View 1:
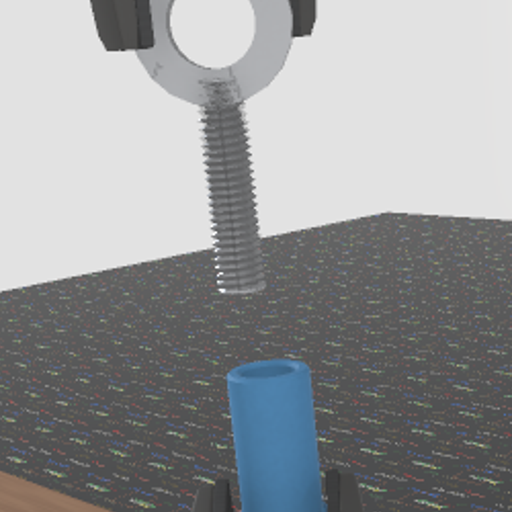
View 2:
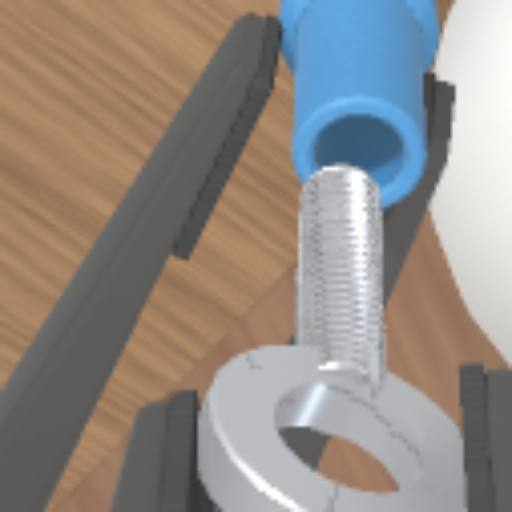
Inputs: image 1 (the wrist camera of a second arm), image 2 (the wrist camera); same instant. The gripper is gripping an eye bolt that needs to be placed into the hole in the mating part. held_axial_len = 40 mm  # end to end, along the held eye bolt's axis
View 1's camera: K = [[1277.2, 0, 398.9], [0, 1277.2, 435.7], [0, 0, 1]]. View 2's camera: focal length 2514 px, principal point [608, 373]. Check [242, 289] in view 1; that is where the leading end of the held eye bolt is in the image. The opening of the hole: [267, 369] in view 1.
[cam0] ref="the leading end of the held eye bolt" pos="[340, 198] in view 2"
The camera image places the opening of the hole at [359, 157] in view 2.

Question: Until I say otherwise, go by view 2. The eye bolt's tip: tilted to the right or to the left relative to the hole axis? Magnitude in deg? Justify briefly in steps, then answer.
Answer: Tip at [340, 198]
30 mm back along its center line: [339, 450]
If it were straight, that would be at [339, 450]
The difference has a component of 0.3 px to the left
At about 15.98 px/mm, that's 0.3 / 15.98 = 0.0 mm
Its rear end leans asin(0.0 / 30) = 0° that way
Final answer: 0 degrees
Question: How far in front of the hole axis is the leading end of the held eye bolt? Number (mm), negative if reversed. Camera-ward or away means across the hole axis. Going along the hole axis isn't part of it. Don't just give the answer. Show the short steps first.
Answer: View 2: tip at [340, 198], hole at [359, 157]
View 1: tip at [242, 289], hole at [267, 369]
Let g be the gap along the axis, d the offset away from view 2's camera, and s the offset to the right in view 2
s ≈ -1.4 mm
In view 2 it looks 2.9 mm out along the axis: 0.51 g + 0.86 d + 0.01 s = 2.9
In view 1 it looks 9.9 mm out along the axis: 0.97 g - 0.23 d + 0.07 s = 9.9
Solving: g = 9.7 mm, d = -2.4 mm
Final answer: 2.4
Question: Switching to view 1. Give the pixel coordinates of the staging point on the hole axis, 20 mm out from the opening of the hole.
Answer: [250, 204]
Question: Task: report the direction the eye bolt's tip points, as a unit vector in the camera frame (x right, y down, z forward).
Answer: [0.07, 0.95, 0.30]
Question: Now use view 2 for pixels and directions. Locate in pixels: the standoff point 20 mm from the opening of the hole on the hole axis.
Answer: [360, 305]
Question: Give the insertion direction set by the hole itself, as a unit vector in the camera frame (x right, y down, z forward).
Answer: [-0.08, -0.58, 0.81]
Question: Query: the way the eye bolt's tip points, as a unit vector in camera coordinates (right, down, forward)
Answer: [-0.08, -0.58, 0.81]
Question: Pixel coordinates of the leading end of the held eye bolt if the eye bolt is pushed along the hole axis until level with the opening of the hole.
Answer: [341, 129]
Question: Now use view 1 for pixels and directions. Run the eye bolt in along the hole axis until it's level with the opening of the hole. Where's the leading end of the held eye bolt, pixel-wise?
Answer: [251, 367]
